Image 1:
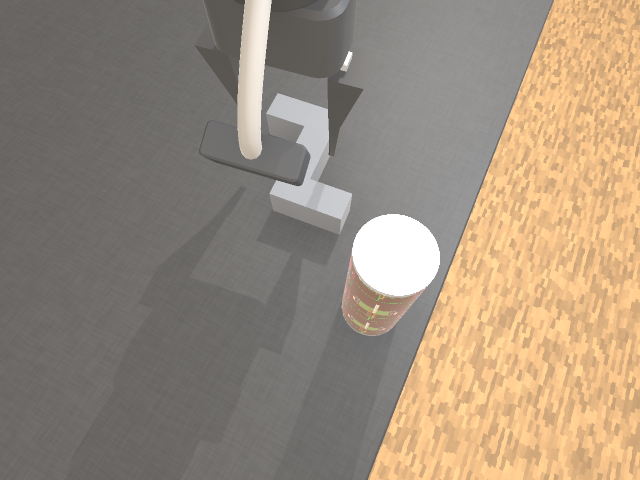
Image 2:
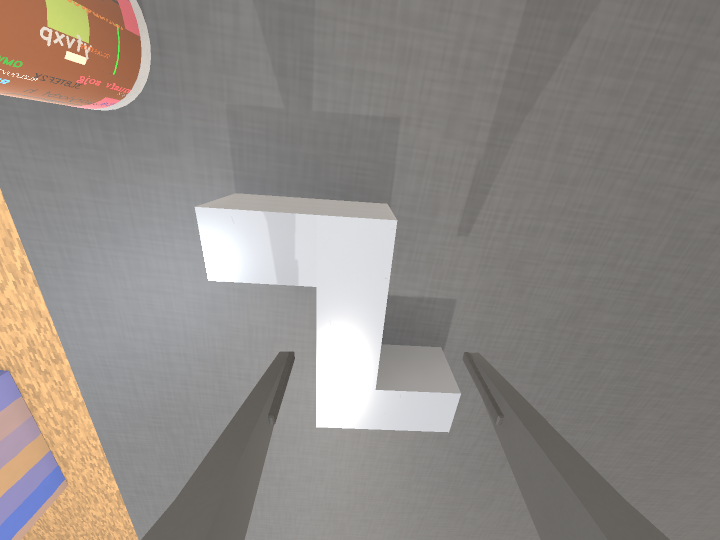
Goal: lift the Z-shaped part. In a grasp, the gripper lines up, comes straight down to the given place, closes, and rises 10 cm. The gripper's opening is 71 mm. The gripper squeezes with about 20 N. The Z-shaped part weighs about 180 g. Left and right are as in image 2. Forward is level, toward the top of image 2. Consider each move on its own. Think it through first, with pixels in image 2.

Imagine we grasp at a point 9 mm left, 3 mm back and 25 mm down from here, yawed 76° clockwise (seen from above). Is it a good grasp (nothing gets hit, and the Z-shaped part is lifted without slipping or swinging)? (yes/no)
Open fingertips: (340, 262) and (373, 374)
Their height above the table: 16 mm
Way in: a finger hits the Z-shaped part at (379, 403).
Answer: no

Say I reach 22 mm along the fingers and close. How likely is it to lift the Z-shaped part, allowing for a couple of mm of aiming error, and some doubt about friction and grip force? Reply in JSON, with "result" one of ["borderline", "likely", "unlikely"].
Open fingertips: (304, 323) and (446, 324)
Their height above the table: 19 mm
Way in: clear.
The fingers overlap it by 15 mm from their tips.
Width at the pads: 28 mm
Once gripped, the pads press on it head-on.
Weight: about 180 g
Center of mass: (349, 321), 2 mm horizontally from the middle of where it's gripped
The pads can hold that.
Answer: {"result": "likely"}

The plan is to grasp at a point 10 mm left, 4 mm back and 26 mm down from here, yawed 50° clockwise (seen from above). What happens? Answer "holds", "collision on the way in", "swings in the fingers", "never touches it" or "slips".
Open fingertips: (308, 277) and (396, 365)
Their height above the table: 15 mm
Way in: a finger hits the Z-shaped part at (406, 392).
Answer: collision on the way in

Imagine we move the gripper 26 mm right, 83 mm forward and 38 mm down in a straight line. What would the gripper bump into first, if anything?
Path of the gripper's tip: (379, 354) to (439, 140)
Height above the table: 41 mm to 3 mm
After 30 mm, a finger hits the Z-shaped part at (307, 285).
Answer: The Z-shaped part

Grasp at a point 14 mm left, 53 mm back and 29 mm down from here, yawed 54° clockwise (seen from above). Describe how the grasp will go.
Open fingertips: (312, 352) and (381, 422)
Their height above the table: 12 mm
Way in: clear.
The fingers overlap it by 22 mm from their tips.
They meet a corner or a slope.
That's too steep for friction to hold.
Answer: It slips out as the fingers close.

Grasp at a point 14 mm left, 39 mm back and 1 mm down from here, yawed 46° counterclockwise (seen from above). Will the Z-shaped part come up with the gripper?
Open fingertips: (301, 450) and (402, 377)
Their height above the table: 40 mm
Way in: clear.
Between the pads: nothing. They close 6 mm short of it.
Answer: No
